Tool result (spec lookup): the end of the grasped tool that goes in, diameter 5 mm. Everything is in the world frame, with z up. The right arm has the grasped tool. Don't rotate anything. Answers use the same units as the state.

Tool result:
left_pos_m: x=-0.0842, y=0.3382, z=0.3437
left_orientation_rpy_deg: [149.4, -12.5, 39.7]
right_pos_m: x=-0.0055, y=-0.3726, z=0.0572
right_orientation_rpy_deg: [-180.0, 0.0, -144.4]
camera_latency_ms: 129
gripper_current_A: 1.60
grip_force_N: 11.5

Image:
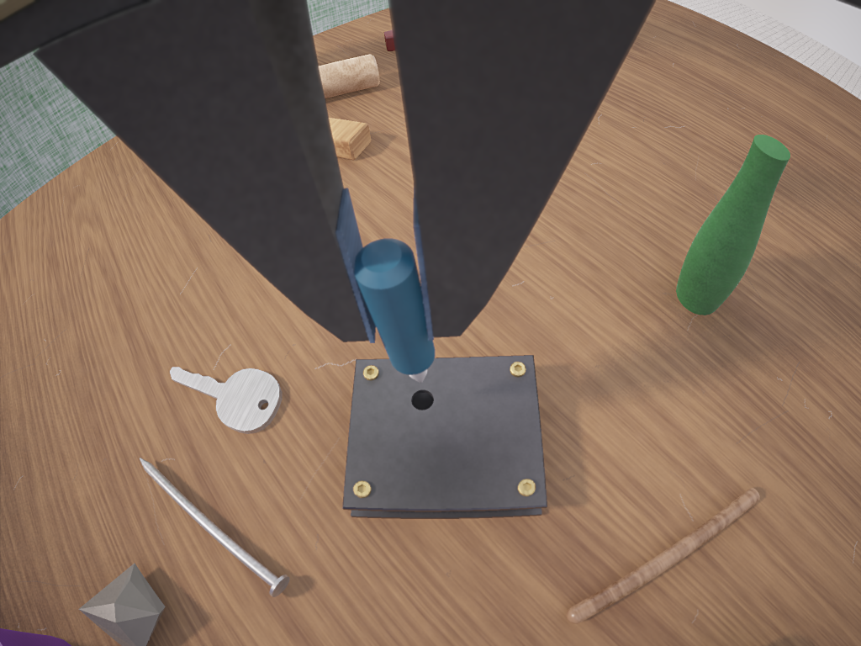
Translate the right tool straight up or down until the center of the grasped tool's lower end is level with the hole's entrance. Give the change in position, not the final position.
x=0.0000, y=0.0000, z=-0.0136
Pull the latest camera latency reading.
129 ms
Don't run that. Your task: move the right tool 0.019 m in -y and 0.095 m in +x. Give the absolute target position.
x=0.0895, y=-0.3916, z=0.0572
